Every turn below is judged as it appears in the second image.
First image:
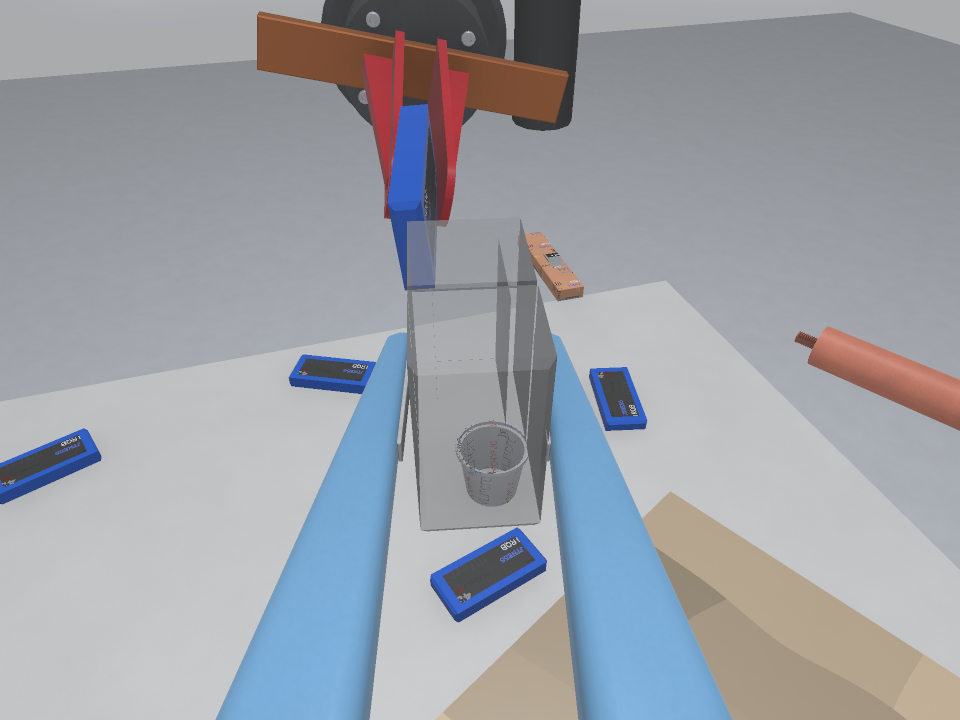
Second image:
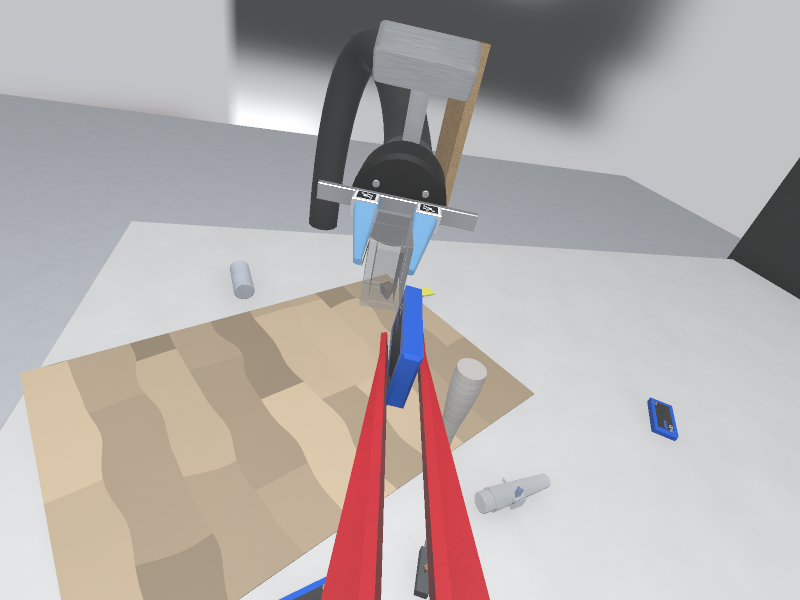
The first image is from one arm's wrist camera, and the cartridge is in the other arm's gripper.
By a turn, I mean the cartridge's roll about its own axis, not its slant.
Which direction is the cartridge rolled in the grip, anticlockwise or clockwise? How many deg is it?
Clockwise, 17°
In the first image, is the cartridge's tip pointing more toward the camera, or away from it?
Toward
